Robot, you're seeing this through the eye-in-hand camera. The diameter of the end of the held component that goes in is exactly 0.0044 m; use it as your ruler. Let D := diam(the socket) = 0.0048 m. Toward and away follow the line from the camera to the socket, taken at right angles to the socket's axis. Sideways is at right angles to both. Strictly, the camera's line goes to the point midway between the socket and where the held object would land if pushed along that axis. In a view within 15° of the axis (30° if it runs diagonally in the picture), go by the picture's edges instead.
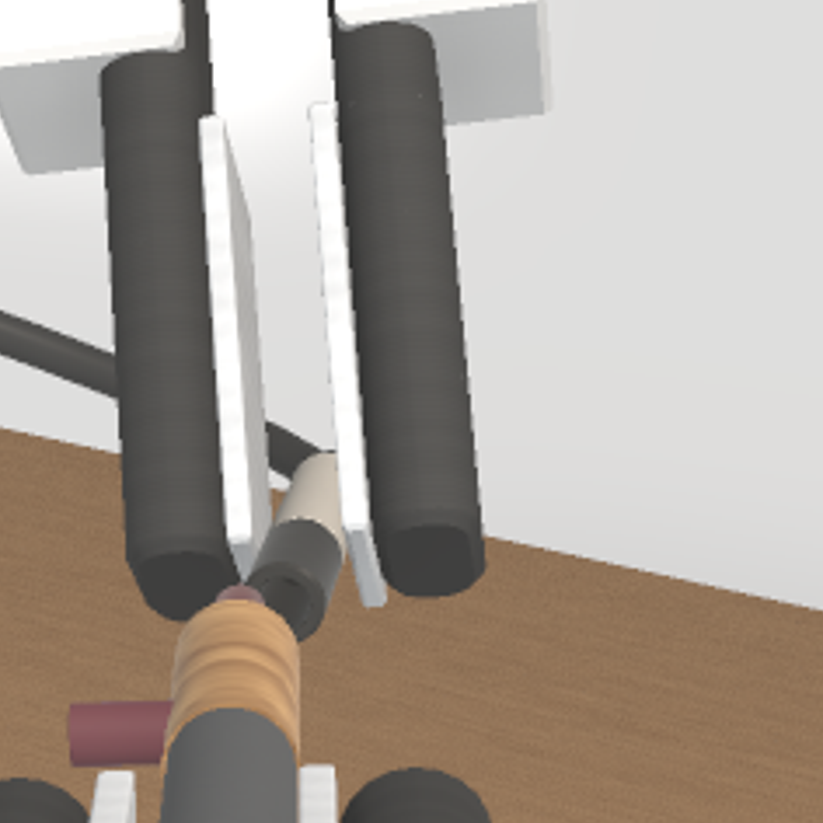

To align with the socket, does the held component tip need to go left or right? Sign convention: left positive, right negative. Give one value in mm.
-3.3

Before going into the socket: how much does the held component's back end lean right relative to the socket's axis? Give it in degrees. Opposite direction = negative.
+6

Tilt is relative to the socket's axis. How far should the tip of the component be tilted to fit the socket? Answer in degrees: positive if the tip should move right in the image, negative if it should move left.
+6°

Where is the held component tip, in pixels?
(239, 608)

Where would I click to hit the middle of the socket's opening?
(282, 604)

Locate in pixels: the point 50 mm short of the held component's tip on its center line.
(228, 810)

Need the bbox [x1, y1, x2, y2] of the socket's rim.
[255, 578, 309, 630]

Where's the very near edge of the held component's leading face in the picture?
(249, 585)

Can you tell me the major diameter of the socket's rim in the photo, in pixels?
55 px

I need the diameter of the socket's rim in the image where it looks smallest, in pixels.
52 px

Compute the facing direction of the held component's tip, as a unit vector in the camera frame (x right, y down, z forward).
[0.01, -0.32, 0.95]

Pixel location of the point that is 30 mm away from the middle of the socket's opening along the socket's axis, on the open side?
(240, 710)

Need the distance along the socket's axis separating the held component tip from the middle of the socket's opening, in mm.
4.0 mm

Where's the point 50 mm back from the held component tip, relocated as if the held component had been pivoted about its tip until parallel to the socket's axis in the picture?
(152, 803)

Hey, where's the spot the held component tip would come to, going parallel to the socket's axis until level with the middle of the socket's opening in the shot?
(245, 595)

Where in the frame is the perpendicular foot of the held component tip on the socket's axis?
(277, 617)

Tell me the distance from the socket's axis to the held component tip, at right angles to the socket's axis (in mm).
3.3 mm
